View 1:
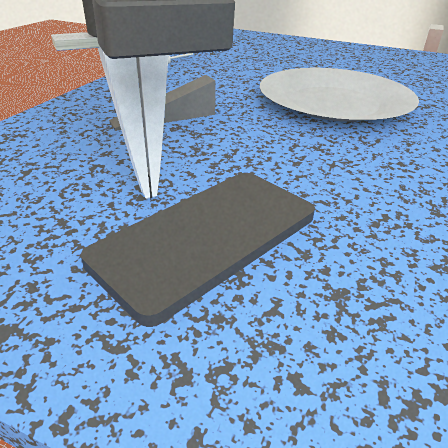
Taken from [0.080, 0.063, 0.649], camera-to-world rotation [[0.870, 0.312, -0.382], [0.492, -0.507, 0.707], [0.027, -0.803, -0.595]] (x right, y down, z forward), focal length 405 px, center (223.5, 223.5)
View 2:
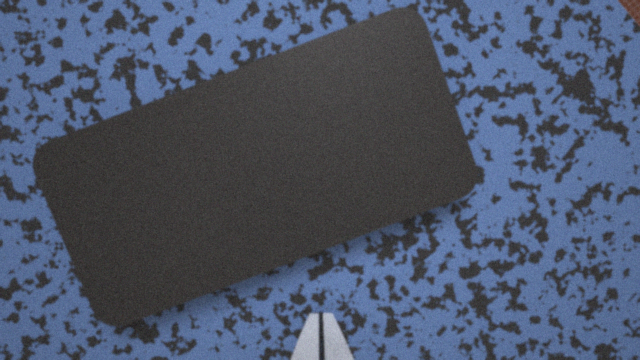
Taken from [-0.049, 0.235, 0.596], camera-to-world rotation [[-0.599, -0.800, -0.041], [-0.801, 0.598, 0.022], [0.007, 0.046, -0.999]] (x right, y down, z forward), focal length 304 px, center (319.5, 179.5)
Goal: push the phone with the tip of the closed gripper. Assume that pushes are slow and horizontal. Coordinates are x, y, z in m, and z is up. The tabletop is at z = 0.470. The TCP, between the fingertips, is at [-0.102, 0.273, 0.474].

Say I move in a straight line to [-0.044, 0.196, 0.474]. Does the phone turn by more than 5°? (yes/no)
yes

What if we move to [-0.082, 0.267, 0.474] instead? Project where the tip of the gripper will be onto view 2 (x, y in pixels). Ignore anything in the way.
[303, 276]

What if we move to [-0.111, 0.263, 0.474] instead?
[353, 326]

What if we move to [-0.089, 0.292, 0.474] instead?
[266, 325]

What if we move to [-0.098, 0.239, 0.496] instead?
[396, 289]
